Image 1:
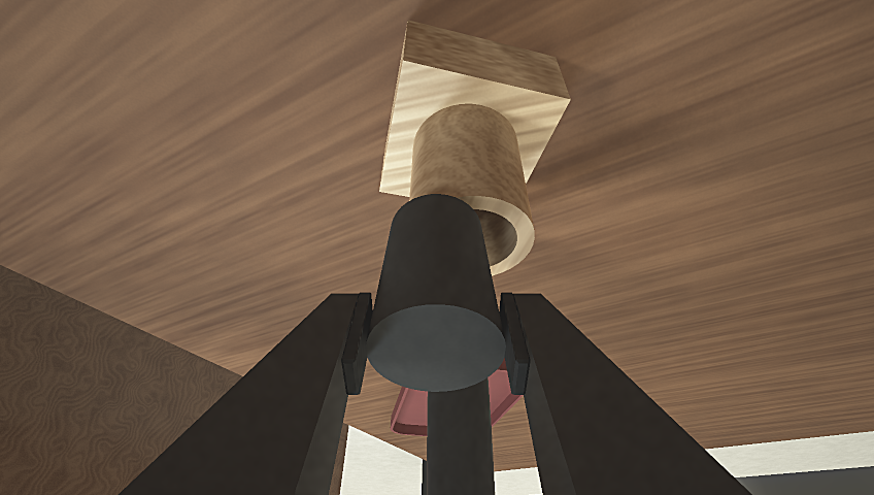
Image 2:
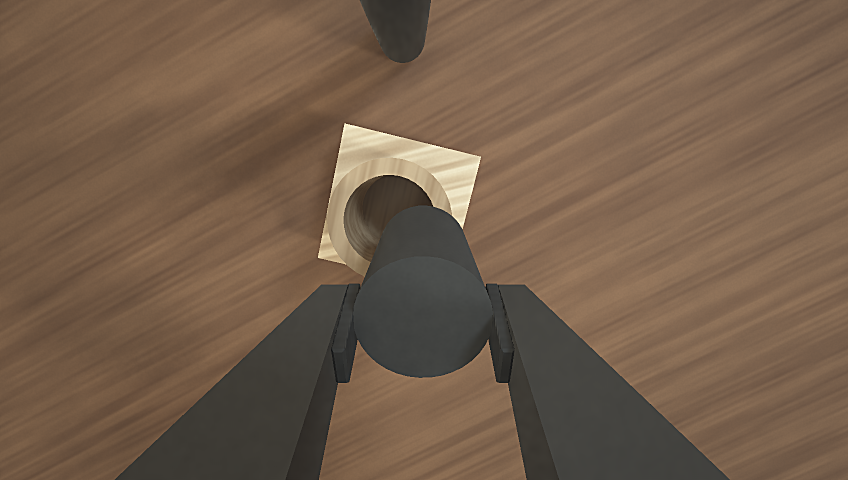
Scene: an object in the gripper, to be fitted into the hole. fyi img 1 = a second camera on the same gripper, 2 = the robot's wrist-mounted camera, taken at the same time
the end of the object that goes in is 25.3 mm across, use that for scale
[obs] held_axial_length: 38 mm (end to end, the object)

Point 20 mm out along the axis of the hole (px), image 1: (473, 304)

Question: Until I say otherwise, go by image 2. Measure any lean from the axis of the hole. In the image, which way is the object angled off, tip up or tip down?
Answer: Tip up
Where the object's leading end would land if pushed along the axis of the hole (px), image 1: (436, 225)
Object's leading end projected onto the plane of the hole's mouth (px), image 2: (423, 245)

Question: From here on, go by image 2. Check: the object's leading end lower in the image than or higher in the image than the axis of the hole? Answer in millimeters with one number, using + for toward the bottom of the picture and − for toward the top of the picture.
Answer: 7

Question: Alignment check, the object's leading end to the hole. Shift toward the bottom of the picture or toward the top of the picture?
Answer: Up

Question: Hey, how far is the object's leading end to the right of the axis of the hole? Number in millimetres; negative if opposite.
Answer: 9
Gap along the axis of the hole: 2 mm
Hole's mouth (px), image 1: (470, 242)
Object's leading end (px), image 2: (423, 246)
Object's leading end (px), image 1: (436, 232)
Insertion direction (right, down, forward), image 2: [-0.01, -0.17, 0.99]
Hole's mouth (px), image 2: (389, 221)
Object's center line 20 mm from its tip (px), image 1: (436, 286)

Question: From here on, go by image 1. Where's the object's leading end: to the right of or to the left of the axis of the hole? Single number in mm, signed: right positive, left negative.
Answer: -9

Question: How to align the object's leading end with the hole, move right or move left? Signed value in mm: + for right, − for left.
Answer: 9

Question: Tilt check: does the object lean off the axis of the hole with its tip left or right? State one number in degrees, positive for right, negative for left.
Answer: -1
